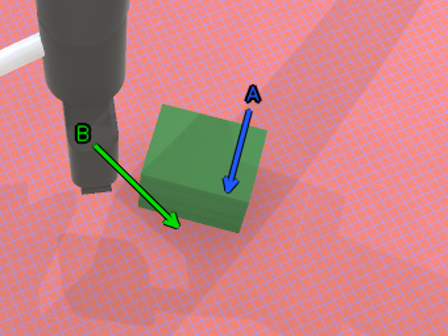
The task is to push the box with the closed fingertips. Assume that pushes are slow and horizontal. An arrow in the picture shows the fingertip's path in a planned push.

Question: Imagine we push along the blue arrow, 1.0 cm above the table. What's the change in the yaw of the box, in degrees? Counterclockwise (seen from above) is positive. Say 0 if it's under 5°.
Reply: -54
